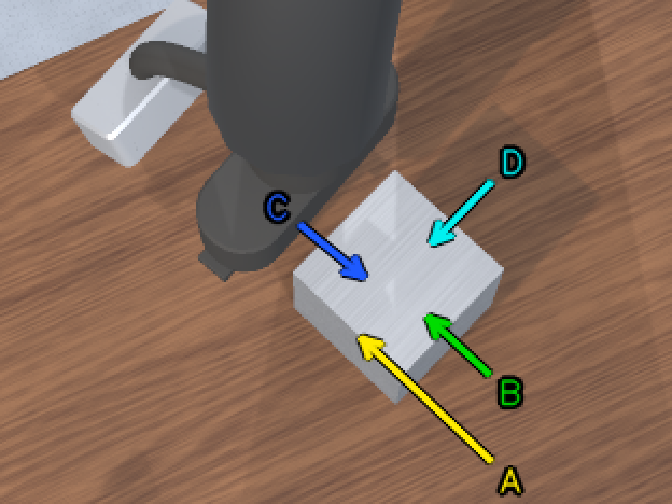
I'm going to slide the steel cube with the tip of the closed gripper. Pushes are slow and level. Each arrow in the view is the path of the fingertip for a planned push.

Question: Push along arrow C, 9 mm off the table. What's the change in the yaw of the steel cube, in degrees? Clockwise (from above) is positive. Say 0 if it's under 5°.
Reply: 0
